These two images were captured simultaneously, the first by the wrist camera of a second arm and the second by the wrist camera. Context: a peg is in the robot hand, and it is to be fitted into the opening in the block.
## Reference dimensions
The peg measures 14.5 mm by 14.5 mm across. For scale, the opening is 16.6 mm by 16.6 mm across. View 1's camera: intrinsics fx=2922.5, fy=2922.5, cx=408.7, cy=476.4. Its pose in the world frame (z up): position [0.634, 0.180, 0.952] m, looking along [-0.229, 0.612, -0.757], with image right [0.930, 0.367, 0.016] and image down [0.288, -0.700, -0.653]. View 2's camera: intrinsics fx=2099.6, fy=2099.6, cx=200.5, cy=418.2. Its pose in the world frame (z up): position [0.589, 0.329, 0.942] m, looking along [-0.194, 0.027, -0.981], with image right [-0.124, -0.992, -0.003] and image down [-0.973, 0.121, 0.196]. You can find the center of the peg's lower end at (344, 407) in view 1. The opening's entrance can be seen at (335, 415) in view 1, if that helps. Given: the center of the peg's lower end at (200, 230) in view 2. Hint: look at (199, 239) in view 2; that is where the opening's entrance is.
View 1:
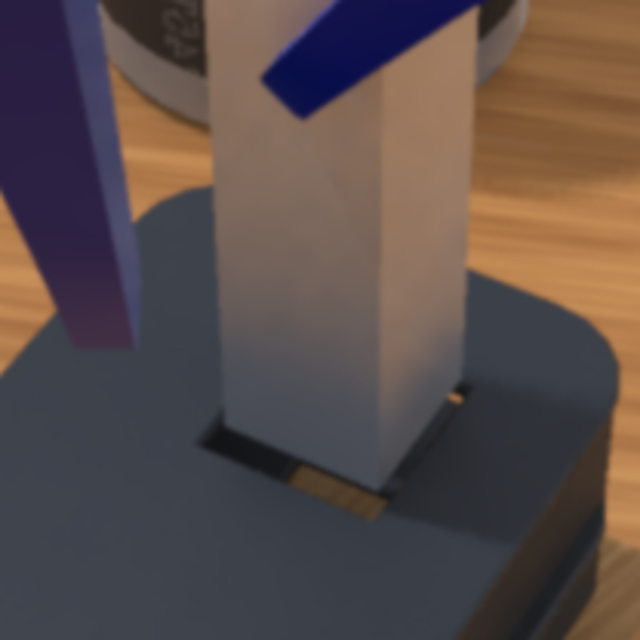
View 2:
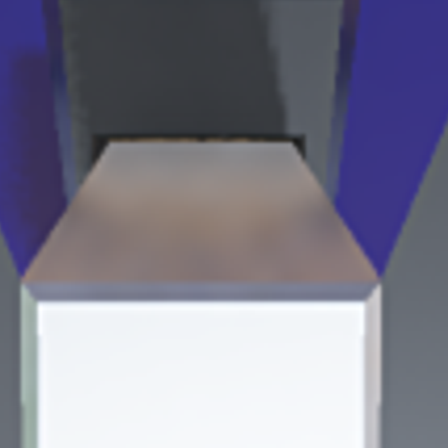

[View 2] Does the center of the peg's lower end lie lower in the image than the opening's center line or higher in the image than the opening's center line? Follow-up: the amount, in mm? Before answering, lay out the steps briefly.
Tip at (200, 230), opening at (199, 239)
Gap along the axis ≈ 1.6 mm
Pushed straight in, it lands at (201, 228)
Its miss has a component of 11.6 px toward the top of the picture
Scale that way ≈ 12.09 px/mm
Offset = 11.6 / 12.09 = 1.0 mm
Final answer: 1.0 mm higher
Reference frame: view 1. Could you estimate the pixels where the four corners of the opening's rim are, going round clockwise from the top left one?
(299, 318), (467, 388), (373, 517), (200, 443)
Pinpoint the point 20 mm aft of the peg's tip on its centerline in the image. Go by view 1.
(344, 237)
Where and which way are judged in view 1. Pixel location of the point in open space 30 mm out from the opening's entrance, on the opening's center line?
(334, 153)
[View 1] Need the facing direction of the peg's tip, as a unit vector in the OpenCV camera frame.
[-0.02, 0.65, 0.76]
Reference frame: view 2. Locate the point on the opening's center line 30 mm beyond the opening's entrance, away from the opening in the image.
(197, 288)
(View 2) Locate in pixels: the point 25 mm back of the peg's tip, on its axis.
(200, 268)
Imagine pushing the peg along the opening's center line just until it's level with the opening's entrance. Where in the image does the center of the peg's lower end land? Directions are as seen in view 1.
(344, 420)
